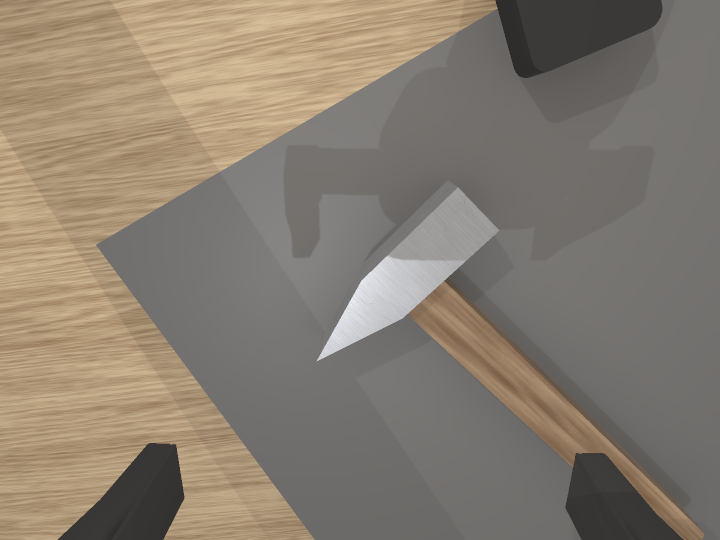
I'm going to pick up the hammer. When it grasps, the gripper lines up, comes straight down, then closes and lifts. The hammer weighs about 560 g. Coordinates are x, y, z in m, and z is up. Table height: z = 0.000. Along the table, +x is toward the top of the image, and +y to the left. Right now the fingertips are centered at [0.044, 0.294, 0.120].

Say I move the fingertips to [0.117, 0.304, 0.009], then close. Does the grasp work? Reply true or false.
false

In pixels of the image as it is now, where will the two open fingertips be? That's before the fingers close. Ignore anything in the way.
[239, 172] and [468, 173]

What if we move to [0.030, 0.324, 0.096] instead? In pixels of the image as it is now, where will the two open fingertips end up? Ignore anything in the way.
[130, 449] and [443, 456]

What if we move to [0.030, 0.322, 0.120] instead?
[91, 508] and [462, 518]

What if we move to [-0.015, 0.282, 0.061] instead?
[278, 479] and [519, 485]

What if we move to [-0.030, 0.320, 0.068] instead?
[193, 514] and [434, 520]
